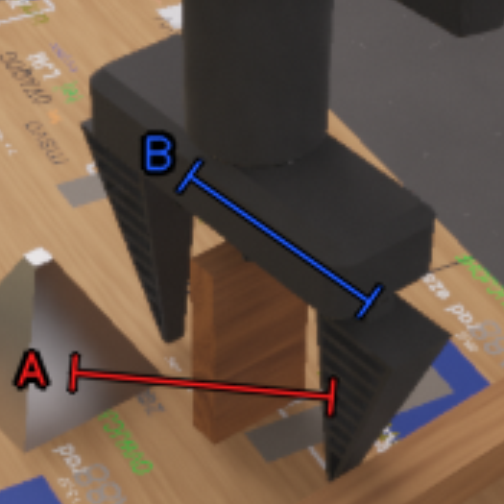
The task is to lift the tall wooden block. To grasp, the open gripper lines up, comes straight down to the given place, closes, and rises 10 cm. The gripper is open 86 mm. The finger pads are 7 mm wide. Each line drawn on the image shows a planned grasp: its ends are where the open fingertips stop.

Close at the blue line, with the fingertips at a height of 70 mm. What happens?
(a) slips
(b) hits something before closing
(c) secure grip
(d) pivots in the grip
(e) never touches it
c
